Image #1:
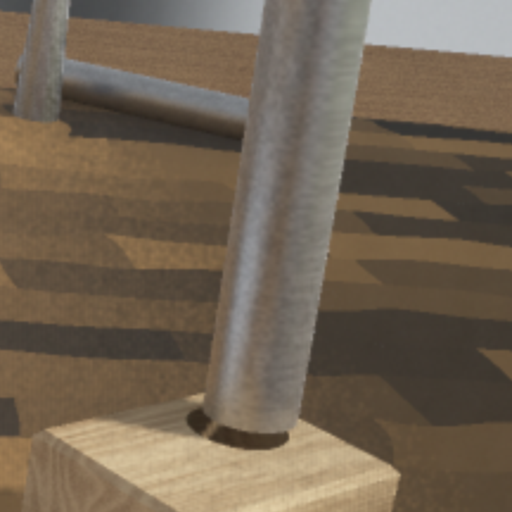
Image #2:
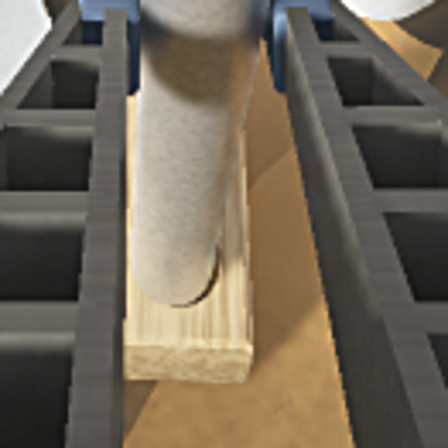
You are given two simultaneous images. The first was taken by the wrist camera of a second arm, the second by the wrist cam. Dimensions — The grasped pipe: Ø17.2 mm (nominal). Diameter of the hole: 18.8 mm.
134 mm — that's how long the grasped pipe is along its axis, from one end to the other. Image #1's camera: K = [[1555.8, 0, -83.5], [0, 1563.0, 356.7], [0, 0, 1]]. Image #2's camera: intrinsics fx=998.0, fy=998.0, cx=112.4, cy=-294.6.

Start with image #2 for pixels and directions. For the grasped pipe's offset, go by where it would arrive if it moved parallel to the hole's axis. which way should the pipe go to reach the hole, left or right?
right
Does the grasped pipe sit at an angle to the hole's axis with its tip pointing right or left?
left
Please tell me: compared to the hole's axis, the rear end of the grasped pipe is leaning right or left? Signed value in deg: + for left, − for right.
-2
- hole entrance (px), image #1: (237, 427)
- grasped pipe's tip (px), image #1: (250, 414)
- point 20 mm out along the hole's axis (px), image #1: (257, 325)
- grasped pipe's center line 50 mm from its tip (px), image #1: (294, 144)
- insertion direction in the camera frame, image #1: [-0.10, 0.92, 0.38]
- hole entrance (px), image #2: (177, 258)
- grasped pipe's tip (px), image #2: (172, 260)
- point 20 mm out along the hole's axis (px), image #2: (177, 226)
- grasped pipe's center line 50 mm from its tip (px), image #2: (183, 170)
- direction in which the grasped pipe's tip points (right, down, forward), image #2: [0.00, 0.71, 0.70]
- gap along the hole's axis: 2.9 mm
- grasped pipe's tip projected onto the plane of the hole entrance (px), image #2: (172, 265)
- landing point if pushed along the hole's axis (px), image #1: (247, 428)
